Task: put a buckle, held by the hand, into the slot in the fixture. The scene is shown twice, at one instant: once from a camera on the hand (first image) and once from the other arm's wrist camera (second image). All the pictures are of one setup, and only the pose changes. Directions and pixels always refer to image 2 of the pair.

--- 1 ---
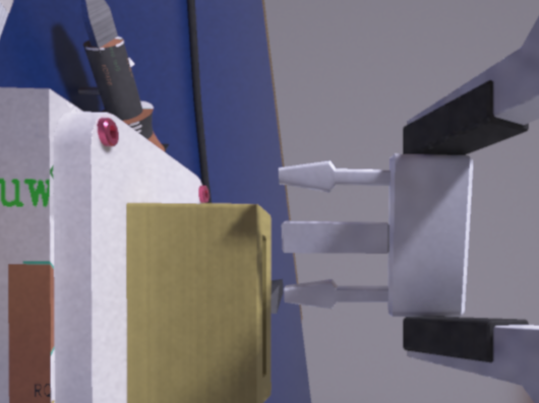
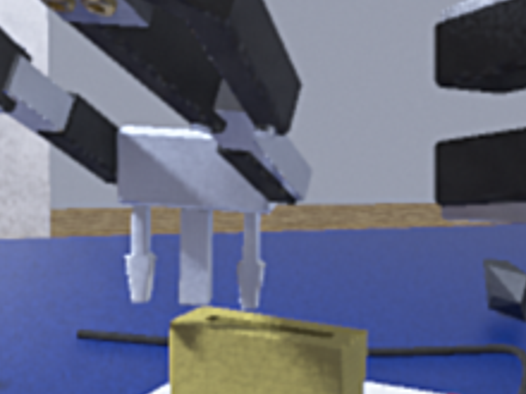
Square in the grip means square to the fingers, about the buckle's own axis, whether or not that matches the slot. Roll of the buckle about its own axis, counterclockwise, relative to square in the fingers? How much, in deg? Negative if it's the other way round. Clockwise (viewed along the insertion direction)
+16
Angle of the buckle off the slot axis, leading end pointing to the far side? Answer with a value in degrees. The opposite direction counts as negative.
0
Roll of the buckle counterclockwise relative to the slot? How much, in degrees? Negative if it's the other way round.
+15
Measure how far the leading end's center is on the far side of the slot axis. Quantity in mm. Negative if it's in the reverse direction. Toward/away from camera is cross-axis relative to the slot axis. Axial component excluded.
-1
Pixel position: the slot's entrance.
(269, 326)
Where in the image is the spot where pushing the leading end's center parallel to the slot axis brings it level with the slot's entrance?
(195, 326)
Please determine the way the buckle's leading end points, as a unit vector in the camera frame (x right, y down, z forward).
[-0.06, 0.98, 0.20]

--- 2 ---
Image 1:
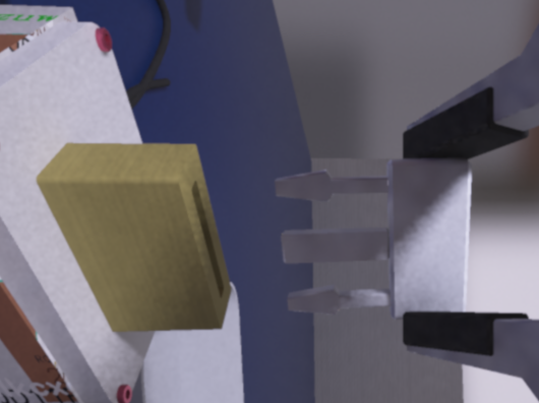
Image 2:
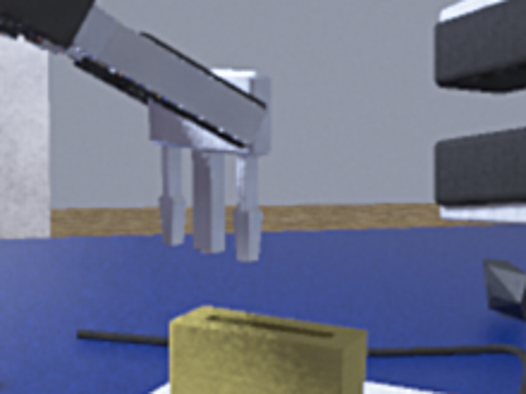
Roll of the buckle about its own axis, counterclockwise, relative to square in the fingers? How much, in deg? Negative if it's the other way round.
+22
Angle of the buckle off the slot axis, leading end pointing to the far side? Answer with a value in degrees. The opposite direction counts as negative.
-1
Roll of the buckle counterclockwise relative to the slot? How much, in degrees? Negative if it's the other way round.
-21
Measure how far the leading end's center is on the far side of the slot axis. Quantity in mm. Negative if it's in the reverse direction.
-9
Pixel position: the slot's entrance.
(269, 326)
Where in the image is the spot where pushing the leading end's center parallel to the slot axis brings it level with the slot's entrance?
(207, 336)
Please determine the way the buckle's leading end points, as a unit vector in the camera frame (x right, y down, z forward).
[-0.03, 0.98, 0.19]

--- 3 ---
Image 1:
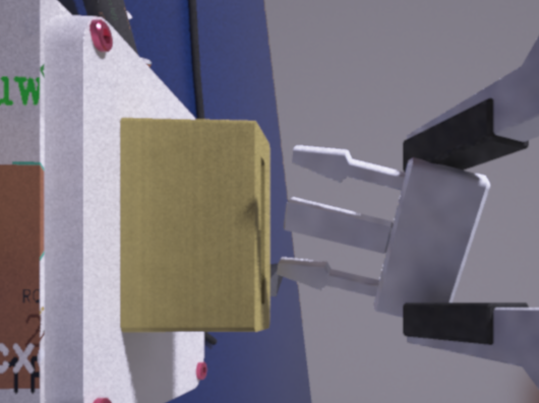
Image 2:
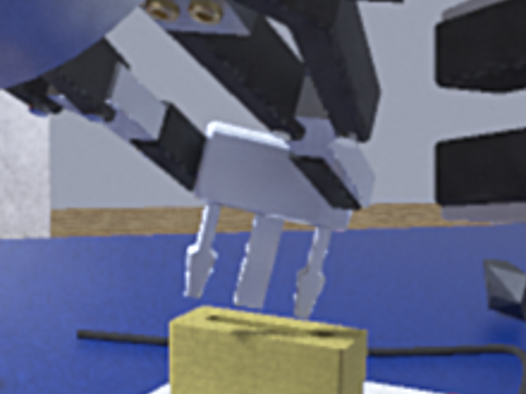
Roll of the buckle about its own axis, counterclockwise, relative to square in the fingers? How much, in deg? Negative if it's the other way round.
+28
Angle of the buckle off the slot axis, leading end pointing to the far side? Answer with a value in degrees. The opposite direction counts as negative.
+6
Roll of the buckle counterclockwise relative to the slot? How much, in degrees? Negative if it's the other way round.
+28
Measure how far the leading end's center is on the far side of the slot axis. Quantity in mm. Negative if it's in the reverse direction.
-4
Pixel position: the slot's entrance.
(269, 326)
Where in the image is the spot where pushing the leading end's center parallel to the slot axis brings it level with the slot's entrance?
(247, 330)
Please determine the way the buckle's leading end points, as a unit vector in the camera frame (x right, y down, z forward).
[-0.28, 0.93, 0.26]
